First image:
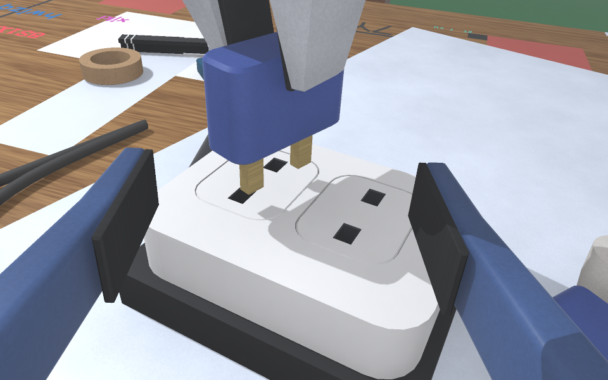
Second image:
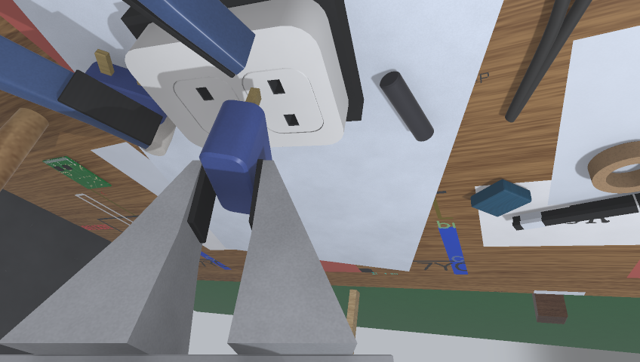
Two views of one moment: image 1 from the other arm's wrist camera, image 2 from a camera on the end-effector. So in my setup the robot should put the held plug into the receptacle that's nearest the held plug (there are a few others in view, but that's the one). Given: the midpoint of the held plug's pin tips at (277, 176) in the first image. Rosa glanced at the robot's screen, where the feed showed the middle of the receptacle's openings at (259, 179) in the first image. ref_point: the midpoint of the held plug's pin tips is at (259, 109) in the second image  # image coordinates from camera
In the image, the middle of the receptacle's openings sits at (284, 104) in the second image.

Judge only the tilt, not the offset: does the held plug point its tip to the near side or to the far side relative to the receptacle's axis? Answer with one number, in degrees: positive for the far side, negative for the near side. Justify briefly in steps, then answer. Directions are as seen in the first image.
If it were straight, the held plug would be seen about 56° from end-on
It's seen about 56° from end-on
Its rear end leans 56 - 56 = 0°
Final answer: 0

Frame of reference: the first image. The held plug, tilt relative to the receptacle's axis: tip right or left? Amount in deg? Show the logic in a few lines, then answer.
Tip at (277, 176)
30 mm back along its center line: (278, 92)
If it were straight, that would be at (278, 92)
The difference has a component of 0.0 px left
At about 3.38 px/mm, that's 0.0 / 3.38 = 0.0 mm
Its rear end leans asin(0.0 / 30) = 0° that way
Final answer: 0°

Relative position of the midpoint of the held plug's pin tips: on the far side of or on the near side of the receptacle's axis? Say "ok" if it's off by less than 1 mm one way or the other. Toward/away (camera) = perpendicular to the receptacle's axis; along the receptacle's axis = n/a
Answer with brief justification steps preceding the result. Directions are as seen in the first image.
The first image: tip at (277, 176), receptacle at (259, 179)
The second image: tip at (259, 109), receptacle at (284, 104)
Let g be the gap along the axis, d the offset away from the first image's camera, and s the offset to the right in the first image
s ≈ 6.0 mm
In the first image it looks 0.8 mm out along the axis: 0.83 g + 0.56 d - 0.01 s = 0.8
In the second image it looks -10.3 mm across the axis (right is positive): 0.89 d - 0.45 s = -10.3
Solving: g = 6.8 mm, d = -8.5 mm
Final answer: Near side

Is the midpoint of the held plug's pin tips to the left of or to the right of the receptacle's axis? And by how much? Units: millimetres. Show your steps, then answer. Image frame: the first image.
Tip at (277, 176), receptacle at (259, 179)
Gap along the axis ≈ 6.9 mm
Pushed straight in, it lands at (276, 193)
Its miss has a component of 17.5 px right
Scale that way ≈ 2.89 px/mm
Offset = 17.5 / 2.89 = 6.1 mm
Final answer: Right, 6.1 mm

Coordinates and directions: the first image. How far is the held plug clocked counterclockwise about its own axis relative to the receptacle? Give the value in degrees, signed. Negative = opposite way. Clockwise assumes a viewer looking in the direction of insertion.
-16

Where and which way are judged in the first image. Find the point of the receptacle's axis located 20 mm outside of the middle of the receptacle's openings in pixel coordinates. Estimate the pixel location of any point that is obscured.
(259, 129)

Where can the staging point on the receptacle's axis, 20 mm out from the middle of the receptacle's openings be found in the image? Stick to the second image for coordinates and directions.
(274, 135)

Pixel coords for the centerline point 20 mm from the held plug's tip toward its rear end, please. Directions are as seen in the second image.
(248, 142)

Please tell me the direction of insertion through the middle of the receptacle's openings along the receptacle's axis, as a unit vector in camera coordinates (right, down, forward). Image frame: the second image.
[0.17, -0.83, 0.53]

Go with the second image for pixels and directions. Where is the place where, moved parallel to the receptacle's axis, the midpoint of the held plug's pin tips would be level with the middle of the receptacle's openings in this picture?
(263, 99)

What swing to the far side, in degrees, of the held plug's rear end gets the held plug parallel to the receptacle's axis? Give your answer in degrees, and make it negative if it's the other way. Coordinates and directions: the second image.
0

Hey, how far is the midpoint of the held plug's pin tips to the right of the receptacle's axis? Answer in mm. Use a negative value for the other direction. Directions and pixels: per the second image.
-10.3

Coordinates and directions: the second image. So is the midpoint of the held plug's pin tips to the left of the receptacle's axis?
Yes
